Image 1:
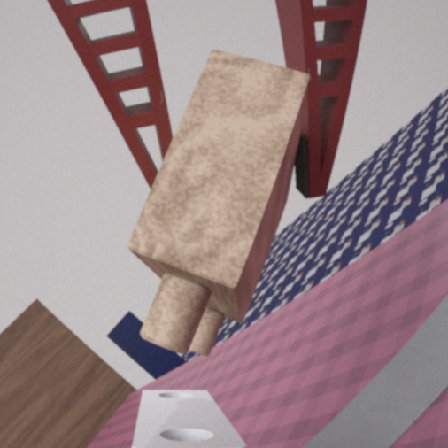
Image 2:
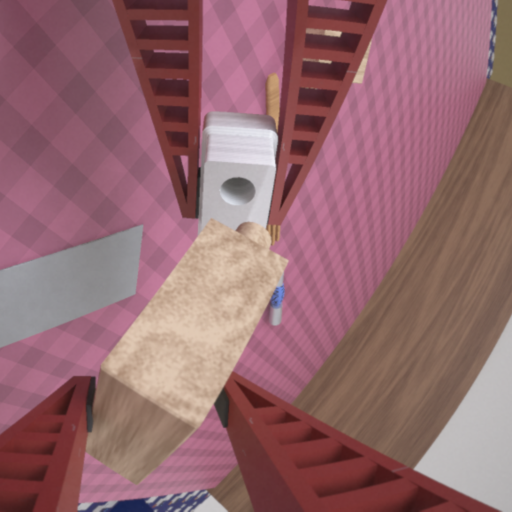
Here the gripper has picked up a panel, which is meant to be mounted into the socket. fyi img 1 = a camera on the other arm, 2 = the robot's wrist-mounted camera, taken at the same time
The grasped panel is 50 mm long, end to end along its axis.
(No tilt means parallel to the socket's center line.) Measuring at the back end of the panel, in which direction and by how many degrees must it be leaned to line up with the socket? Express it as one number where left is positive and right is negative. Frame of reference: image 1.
+22°

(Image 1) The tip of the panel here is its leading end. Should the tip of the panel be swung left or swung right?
It should be swung right.

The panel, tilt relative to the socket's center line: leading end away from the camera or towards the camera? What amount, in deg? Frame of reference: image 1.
Towards, 2 degrees

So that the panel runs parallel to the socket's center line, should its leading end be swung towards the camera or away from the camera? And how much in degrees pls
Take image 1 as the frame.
Away, 2 degrees

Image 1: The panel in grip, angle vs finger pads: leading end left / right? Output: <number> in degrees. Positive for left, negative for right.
34

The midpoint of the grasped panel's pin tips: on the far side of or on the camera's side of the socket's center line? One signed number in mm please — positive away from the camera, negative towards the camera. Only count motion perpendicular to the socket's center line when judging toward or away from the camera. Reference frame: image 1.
-0.1

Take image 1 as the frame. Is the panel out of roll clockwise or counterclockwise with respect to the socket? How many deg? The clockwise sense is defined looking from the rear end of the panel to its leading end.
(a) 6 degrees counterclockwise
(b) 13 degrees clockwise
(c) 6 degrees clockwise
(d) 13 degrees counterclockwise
b

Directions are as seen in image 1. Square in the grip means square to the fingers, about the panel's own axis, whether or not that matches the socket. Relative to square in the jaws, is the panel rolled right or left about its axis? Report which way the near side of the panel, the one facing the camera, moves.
Left
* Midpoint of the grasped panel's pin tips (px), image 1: (180, 349)
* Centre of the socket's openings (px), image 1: (180, 410)
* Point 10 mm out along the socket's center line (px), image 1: (180, 364)
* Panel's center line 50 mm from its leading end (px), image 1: (260, 143)
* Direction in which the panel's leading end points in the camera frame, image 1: [-0.38, 0.92, -0.09]
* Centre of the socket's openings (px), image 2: (230, 248)
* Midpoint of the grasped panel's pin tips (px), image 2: (228, 284)
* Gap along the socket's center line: 13.4 mm
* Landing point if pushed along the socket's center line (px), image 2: (230, 248)
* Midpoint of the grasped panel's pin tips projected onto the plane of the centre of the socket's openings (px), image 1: (180, 410)
